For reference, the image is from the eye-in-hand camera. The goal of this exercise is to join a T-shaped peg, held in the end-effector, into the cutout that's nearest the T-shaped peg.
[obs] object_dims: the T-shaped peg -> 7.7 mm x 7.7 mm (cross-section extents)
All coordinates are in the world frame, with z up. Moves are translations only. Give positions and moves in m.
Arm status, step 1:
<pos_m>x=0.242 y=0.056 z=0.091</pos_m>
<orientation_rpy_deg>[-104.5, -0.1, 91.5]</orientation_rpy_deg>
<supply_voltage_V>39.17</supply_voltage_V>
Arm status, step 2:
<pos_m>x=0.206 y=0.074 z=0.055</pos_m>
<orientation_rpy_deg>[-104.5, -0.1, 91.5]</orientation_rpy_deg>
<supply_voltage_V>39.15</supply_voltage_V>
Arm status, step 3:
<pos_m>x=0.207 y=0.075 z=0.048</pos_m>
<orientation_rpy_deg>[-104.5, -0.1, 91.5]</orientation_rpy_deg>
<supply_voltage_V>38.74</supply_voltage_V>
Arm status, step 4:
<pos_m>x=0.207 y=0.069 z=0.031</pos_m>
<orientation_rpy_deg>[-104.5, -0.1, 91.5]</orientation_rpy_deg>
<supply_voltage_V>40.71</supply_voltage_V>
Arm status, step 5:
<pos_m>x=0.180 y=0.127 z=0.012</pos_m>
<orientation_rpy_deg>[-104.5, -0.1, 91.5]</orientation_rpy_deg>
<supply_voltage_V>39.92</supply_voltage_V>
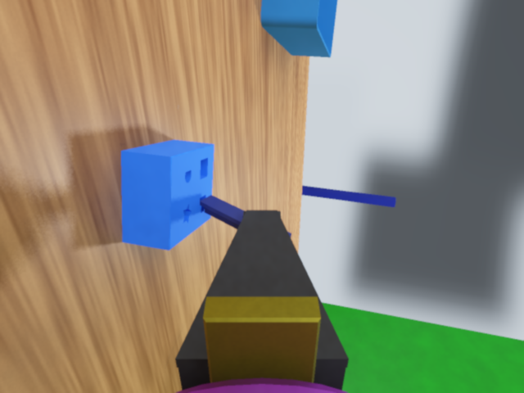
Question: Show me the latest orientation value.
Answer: [-104.5, -0.1, 91.5]
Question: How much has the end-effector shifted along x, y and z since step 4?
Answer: x=-0.027 y=0.058 z=-0.019
